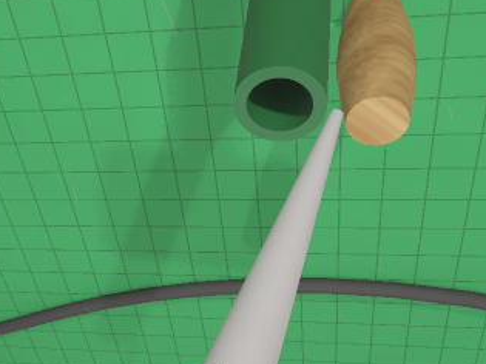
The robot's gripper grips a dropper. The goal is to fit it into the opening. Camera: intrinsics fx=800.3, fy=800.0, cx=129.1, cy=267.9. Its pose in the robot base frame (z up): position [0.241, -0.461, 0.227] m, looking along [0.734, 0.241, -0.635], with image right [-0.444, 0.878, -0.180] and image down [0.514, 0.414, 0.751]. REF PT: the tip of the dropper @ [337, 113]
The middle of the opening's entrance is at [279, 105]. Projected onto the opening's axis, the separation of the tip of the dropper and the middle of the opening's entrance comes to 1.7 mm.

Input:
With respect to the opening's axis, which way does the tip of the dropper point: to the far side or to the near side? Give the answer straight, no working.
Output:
near side

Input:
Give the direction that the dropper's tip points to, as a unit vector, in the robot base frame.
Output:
[-0.34, 0.08, -0.94]

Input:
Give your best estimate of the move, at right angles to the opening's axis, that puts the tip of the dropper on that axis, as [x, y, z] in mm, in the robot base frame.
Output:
[5.2, -8.0, 0.0]

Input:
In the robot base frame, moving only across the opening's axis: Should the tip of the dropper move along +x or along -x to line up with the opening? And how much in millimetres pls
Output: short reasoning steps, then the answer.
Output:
Move right ≈ -9.6 mm, along [-0.55, 0.83, 0.00]
Move to the far side ≈ -0.1 mm, along [0.83, 0.55, 0.00]
x: -9.6 × -0.55 + -0.1 × 0.83 = 5.2 mm
=> 5.2 mm +x

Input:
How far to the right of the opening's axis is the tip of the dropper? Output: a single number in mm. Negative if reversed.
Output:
9.6

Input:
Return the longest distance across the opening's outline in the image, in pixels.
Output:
67

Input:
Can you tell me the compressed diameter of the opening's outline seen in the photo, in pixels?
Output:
53

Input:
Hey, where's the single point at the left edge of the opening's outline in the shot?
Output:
[246, 104]

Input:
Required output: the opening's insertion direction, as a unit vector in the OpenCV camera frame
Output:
[0.18, -0.75, 0.64]

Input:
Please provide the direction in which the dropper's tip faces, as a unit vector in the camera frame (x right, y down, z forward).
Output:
[0.39, -0.84, 0.37]

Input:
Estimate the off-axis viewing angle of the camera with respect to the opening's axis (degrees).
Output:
38

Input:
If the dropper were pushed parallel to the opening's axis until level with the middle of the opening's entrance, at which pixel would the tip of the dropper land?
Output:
[337, 106]
